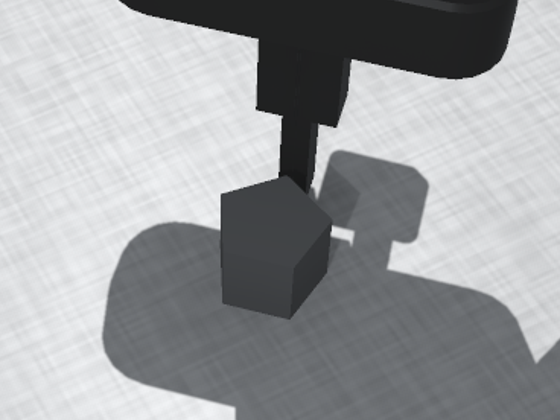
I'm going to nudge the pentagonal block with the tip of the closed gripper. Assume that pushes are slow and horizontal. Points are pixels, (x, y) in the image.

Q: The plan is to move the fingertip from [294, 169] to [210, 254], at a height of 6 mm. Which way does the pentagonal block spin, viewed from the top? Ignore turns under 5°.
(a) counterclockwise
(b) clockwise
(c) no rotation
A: a
